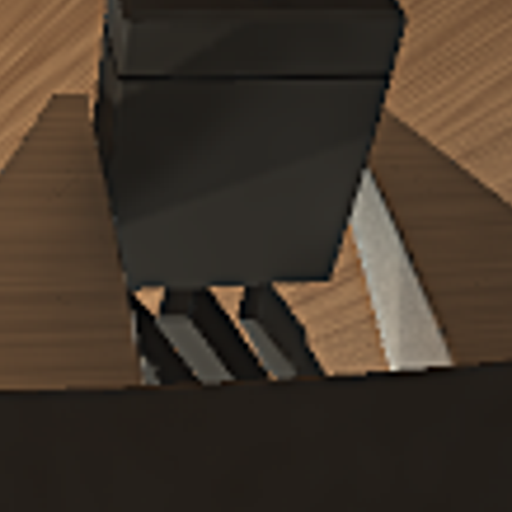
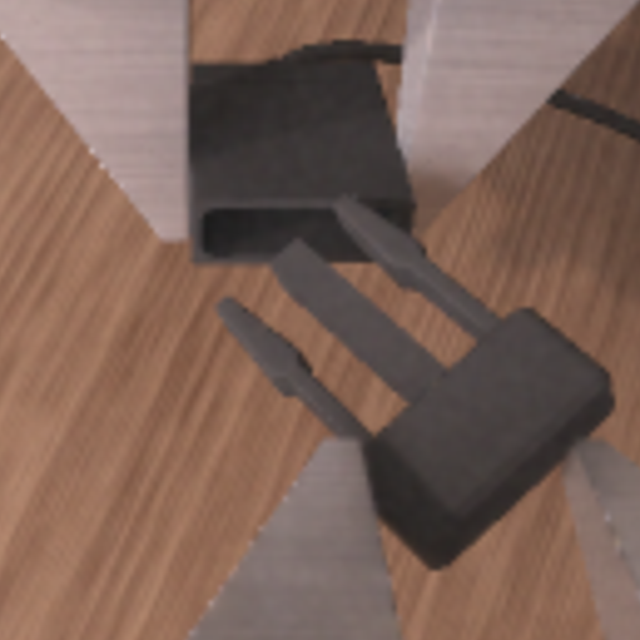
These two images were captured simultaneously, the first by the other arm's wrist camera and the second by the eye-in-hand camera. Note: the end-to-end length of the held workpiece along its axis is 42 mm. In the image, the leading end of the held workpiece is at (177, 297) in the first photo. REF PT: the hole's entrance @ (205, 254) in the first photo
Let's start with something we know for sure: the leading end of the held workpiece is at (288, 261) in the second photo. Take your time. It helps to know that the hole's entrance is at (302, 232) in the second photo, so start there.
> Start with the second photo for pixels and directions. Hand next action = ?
Swing the held workpiece's rear end 31° left and 8° towards the camera, pivoting on its tip. Roll it 26° clockwise, as seen from its rear end. Move the held workpiece 2 mm right and 1 mm away from the camera. Then push it straight in.
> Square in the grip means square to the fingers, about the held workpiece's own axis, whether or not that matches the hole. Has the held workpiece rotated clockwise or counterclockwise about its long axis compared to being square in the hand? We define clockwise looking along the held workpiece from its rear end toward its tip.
counterclockwise
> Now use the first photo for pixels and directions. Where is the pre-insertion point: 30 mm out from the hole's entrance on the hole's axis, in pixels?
(168, 412)
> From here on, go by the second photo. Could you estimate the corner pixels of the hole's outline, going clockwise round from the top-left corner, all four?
(202, 209), (405, 208), (399, 255), (201, 257)
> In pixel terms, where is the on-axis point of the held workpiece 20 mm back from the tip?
(393, 355)
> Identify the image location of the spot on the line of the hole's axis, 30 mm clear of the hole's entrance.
(328, 394)
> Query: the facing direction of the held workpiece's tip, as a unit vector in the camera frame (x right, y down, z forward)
[-0.55, -0.60, 0.57]
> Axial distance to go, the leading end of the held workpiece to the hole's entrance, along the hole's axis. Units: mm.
7 mm
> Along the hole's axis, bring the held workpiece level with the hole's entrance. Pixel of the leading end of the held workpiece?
(283, 229)
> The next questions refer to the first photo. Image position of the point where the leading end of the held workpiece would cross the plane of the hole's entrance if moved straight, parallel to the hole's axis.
(185, 258)
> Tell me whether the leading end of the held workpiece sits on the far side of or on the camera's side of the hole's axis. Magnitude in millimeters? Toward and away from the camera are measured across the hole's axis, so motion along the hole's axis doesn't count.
1 mm to the camera's side
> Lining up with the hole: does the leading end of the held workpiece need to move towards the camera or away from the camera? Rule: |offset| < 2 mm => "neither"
neither
